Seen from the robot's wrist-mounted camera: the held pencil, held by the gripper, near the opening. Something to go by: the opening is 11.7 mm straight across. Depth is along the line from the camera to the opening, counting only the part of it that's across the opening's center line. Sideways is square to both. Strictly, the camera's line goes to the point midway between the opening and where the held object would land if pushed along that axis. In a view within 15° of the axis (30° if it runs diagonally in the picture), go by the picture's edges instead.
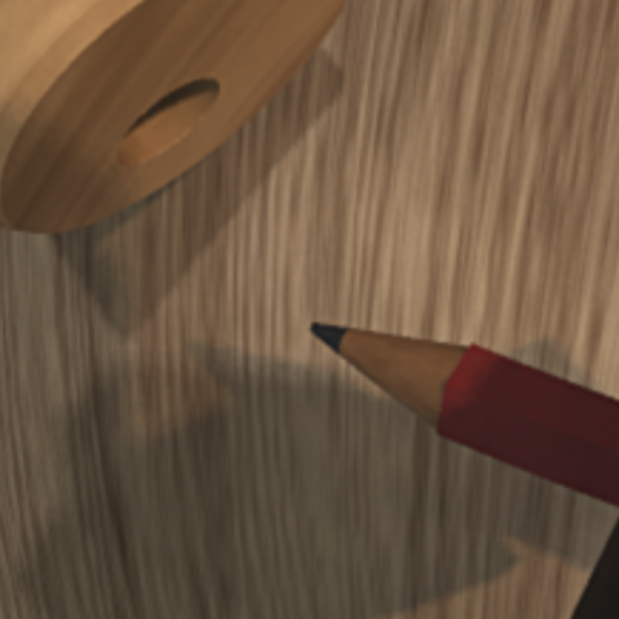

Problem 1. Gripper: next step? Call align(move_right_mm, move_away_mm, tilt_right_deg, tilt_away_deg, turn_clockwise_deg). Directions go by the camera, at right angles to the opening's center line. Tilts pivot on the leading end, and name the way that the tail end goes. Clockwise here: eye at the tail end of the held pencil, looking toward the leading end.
align(0.5, 4.0, -24, 24, 0)
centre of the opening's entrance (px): (168, 122)
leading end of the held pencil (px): (312, 327)
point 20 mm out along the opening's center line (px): (298, 300)
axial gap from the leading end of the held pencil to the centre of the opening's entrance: 23 mm
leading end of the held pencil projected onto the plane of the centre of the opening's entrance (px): (155, 112)
